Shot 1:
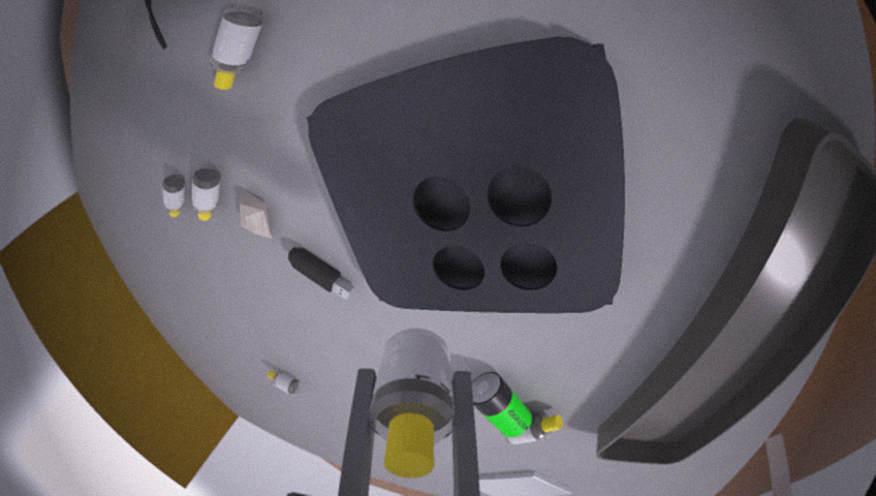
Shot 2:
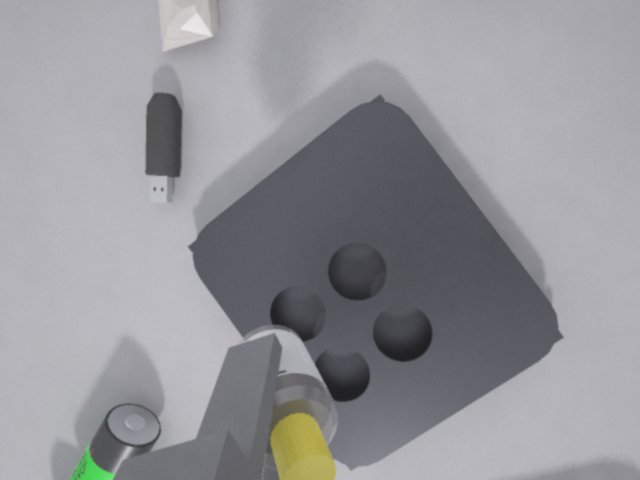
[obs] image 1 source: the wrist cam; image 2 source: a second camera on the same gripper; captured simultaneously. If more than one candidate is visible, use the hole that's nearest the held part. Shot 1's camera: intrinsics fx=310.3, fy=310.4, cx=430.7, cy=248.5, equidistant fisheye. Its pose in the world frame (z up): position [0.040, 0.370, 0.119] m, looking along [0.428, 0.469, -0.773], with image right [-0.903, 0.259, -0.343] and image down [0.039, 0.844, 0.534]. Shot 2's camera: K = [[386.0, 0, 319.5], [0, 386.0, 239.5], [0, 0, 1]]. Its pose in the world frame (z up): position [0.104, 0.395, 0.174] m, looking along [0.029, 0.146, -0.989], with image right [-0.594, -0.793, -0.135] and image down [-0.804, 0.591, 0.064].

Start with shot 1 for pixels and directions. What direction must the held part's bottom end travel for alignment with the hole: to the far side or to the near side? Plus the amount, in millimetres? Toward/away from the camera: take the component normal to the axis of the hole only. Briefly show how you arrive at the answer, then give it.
Shot 1: leading end at (416, 353), hole at (458, 269)
Shot 2: leading end at (267, 355), hole at (297, 314)
Let g be the gap along the axis, d the offset away from shot 1's camera, and s the offset to the right in shot 1
s ≈ -0.1 mm
In shot 1 it looks 31.4 mm out along the axis: 0.65 g + 0.76 d = 31.4
In shot 2 it looks 0.2 mm across the axis (right is positive): -0.76 d + 0.65 s = 0.2
Solving: g = 48.7 mm, d = -0.3 mm
Answer: Far side, 0.3 mm
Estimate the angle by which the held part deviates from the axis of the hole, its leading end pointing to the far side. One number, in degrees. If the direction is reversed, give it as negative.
25
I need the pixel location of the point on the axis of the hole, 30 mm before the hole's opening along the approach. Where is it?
(435, 315)
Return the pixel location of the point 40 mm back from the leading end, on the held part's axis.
(410, 446)
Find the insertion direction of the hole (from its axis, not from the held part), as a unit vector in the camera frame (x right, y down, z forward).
[0.34, -0.53, 0.77]
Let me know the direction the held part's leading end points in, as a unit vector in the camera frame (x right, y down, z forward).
[0.00, -0.26, 0.96]
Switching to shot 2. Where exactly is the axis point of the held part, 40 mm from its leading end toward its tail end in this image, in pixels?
(301, 455)
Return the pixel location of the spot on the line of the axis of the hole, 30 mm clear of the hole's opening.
(281, 336)
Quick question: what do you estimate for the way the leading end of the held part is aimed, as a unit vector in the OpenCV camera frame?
[-0.30, -0.24, 0.92]
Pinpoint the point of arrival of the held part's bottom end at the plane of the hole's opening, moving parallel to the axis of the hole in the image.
(298, 314)
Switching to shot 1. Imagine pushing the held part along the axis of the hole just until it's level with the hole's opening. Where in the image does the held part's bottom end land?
(458, 268)
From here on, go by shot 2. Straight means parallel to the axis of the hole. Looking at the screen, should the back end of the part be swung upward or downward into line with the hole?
upward
